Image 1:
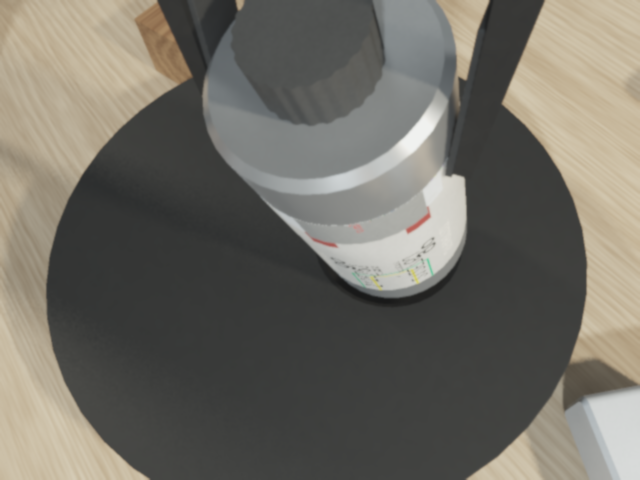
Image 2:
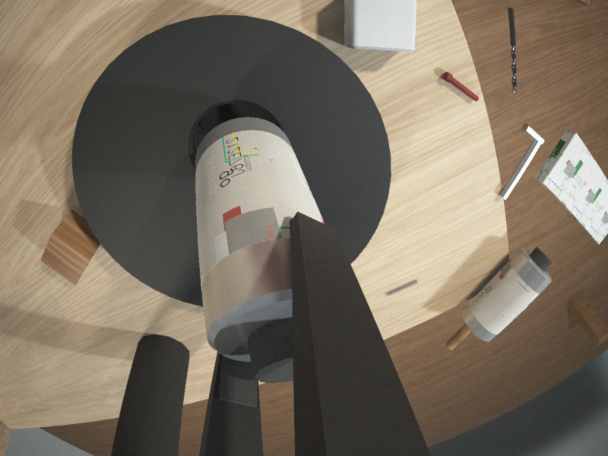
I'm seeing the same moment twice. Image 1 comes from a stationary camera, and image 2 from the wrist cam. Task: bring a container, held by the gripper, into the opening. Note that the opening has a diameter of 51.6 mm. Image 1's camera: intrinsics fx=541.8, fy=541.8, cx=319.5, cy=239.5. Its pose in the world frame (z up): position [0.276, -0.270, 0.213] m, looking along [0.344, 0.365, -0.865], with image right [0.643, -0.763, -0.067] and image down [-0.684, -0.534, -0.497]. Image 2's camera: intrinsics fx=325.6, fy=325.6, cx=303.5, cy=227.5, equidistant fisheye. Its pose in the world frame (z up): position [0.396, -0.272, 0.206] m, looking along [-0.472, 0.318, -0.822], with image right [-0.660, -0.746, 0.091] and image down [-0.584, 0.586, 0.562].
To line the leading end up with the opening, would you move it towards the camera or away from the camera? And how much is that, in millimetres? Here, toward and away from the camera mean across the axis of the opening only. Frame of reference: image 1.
away, 5.0 mm
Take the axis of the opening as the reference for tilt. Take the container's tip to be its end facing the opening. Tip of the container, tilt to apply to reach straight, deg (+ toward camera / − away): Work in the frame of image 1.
13°
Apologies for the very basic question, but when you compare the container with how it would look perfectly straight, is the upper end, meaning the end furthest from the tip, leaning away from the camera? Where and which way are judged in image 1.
No
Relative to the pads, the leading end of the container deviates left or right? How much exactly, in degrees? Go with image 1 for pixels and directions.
right, 6 deg
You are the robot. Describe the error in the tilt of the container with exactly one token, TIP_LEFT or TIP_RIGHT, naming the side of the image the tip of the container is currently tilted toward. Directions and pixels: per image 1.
TIP_RIGHT
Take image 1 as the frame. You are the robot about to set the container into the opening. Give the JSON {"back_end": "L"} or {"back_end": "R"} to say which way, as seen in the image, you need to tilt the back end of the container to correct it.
{"back_end": "R"}
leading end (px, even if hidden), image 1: (393, 229)
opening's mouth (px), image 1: (387, 239)
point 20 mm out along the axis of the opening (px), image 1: (390, 210)
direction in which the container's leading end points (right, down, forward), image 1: [0.27, 0.29, 0.92]
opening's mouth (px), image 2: (236, 148)
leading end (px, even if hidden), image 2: (243, 158)
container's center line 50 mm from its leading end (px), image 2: (259, 229)
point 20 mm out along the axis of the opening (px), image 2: (232, 162)
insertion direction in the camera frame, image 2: [-0.09, -0.56, 0.82]
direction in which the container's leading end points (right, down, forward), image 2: [-0.26, -0.72, 0.64]
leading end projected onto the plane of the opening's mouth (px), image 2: (245, 147)
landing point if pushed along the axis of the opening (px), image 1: (391, 251)
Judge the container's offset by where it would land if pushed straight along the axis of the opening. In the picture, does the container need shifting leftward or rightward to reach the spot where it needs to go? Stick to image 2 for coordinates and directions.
It needs shifting leftward.
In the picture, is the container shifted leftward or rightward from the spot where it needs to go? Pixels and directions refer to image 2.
It's shifted rightward.
